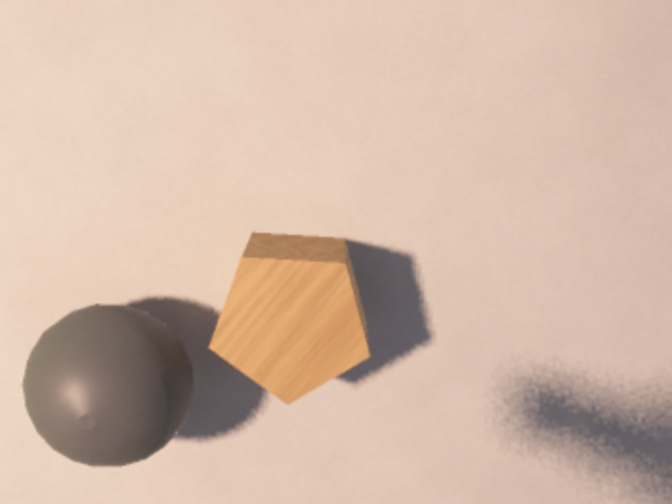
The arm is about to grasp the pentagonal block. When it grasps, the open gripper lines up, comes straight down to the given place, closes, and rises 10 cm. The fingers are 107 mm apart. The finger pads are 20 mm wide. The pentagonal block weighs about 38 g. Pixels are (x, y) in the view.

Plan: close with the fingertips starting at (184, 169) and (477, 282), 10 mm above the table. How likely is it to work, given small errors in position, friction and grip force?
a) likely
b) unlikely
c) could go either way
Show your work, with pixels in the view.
Way in: clear.
The fingers overlap it by 25 mm from their tips.
They only catch its edge, so the first finger pushes it aside.
Answer: b
